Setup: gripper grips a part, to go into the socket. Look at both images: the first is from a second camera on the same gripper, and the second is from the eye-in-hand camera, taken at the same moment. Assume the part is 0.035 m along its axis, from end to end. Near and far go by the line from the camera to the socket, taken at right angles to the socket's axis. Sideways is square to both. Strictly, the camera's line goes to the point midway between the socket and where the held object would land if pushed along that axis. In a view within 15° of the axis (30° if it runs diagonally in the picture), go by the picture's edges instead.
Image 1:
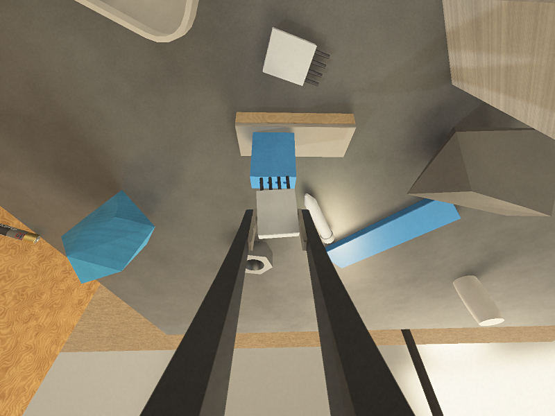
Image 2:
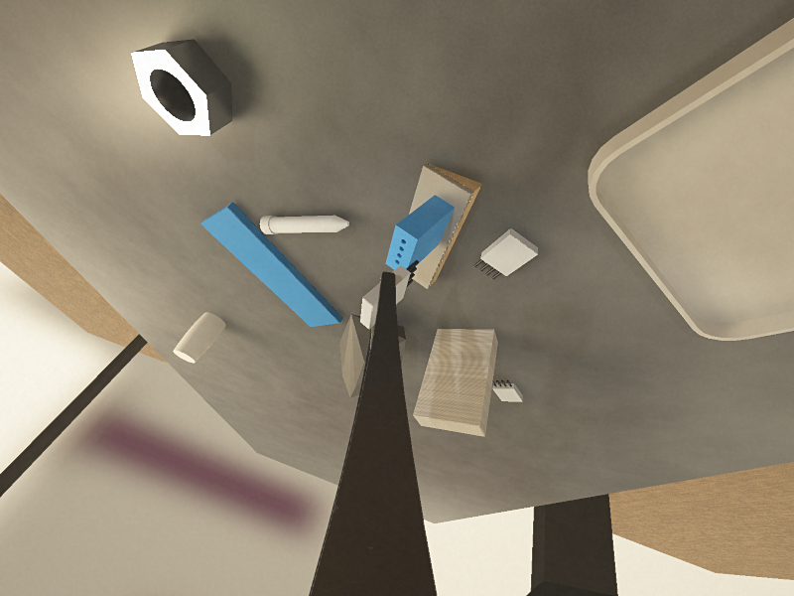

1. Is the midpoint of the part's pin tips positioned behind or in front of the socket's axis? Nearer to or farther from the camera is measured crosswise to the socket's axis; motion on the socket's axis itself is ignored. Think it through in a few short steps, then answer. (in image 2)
Image 2: tip at (414, 271), socket at (400, 252)
Image 1: tip at (274, 177), socket at (273, 182)
Let g be the gap along the axis, d the offset away from image 2's camera, and s the offset downward in image 2
s ≈ 11.8 mm
In image 2 it looks 0.7 mm out along the axis: 0.76 g + 0.65 d - 0.03 s = 0.7
In image 1 it looks 0.6 mm across the axis (right is positive): 0.94 d + 0.33 s = 0.6
Solving: g = 4.4 mm, d = -3.5 mm
Final answer: in front

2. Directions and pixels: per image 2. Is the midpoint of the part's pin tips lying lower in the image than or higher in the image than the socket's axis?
lower

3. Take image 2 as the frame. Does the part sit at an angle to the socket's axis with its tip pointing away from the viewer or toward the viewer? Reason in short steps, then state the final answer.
Tip at (414, 271)
30 mm back along its center line: (374, 307)
If it were straight, that would be at (377, 306)
The difference has a component of 3.0 px away from the viewer
At about 1.13 px/mm, that's 3.0 / 1.13 = 2.7 mm
Its rear end leans asin(2.7 / 30) = 5° that way, so its tip points toward the viewer
Final answer: toward
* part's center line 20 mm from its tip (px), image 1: (276, 208)
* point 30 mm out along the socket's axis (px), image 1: (272, 226)
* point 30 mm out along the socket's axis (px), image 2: (363, 284)
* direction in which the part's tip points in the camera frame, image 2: [0.64, -0.59, 0.50]
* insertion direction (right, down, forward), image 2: [0.58, -0.58, 0.57]
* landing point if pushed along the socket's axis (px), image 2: (419, 266)
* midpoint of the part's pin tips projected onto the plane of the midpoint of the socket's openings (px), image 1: (274, 171)
